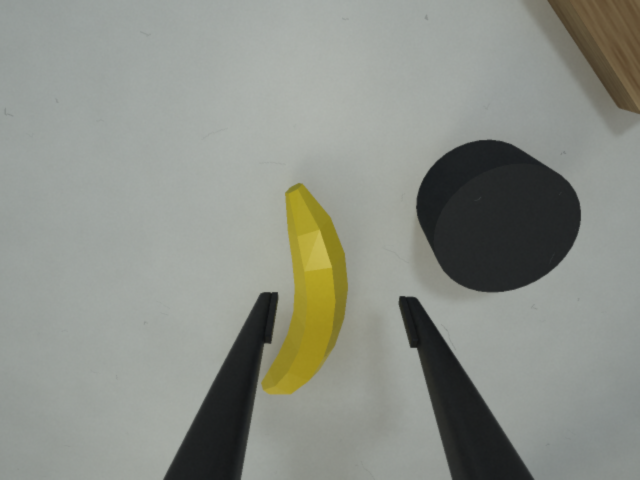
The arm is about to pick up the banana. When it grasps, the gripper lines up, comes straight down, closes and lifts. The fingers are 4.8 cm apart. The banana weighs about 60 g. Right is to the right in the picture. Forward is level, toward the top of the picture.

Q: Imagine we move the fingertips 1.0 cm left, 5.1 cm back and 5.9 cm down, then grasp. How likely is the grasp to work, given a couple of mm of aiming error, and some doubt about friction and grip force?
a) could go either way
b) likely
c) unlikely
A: b

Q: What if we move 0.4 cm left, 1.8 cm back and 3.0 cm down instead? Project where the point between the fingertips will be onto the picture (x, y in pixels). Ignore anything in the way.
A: (328, 292)

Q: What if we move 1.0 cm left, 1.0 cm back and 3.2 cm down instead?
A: (314, 274)
